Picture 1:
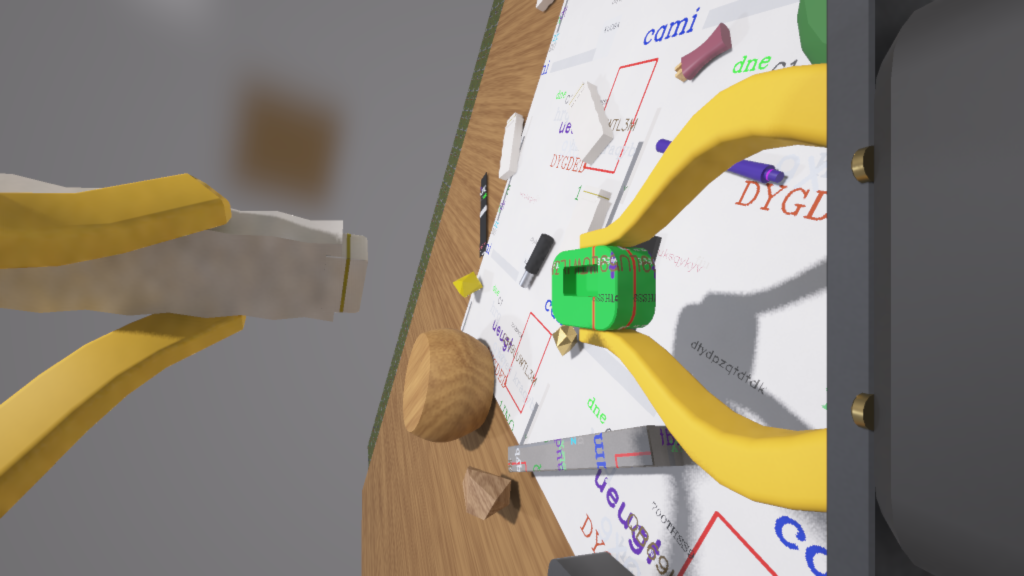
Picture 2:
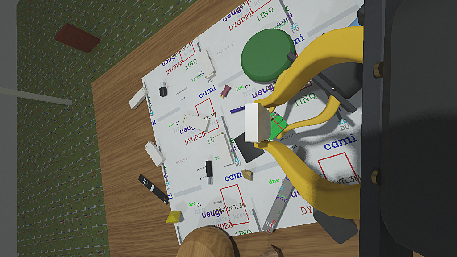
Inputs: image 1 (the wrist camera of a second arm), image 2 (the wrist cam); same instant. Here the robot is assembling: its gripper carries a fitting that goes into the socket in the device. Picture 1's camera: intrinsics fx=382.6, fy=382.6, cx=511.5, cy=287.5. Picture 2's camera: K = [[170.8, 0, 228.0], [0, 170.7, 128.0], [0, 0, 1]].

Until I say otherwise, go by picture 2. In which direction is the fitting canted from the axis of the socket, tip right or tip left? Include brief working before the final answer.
Tip at [266, 125]
50 mm back along its center line: [256, 123]
If it were straight, that would be at [259, 126]
The difference has a component of 3.8 px left
At about 1.43 px/mm, that's 3.8 / 1.43 = 2.7 mm
Its back end leans asin(2.7 / 50) = 3° that way, so its tip points right
=> Right

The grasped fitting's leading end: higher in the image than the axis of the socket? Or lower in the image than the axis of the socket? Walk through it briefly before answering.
Tip at [266, 125], socket at [270, 125]
Gap along the axis ≈ 69.1 mm
Pushed straight in, it lands at [271, 123]
Its miss has a component of 1.2 px up in the image
Scale that way ≈ 0.73 px/mm
Offset = 1.2 / 0.73 = 1.6 mm
=> Higher

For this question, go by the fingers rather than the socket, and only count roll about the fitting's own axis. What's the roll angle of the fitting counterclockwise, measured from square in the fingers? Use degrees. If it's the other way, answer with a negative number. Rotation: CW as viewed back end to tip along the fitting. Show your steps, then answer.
Across its tip, its midline runs from [266, 134] to [266, 116]
Square in the fingers, that would run from [266, 134] to [266, 116]
So it's rolled about 0°
=> 0

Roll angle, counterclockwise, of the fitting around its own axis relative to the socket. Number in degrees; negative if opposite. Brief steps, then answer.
Across its tip, its midline runs from [266, 134] to [266, 116]
Matched to the socket, that would run from [260, 131] to [273, 118]
So it's rolled about 46° counterclockwise
=> 46

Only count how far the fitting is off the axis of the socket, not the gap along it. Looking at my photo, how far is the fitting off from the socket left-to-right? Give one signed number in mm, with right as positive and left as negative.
+0.6 mm

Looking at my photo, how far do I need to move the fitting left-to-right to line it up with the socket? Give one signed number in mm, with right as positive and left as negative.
-0.6 mm

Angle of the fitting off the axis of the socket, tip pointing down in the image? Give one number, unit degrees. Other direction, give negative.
3

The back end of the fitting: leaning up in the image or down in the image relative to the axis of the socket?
Up
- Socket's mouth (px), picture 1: [579, 280]
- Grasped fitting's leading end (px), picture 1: [363, 275]
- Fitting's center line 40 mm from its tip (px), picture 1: [158, 258]
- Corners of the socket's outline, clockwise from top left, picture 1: [563, 266], [598, 263], [598, 297], [563, 295]
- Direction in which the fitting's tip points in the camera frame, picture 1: [0.89, 0.07, 0.45]
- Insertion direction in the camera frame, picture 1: [0.89, 0.00, 0.45]
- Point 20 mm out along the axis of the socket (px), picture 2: [269, 125]
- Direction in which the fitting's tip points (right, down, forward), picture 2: [0.35, 0.01, 0.94]
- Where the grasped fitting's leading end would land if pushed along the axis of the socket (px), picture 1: [582, 278]
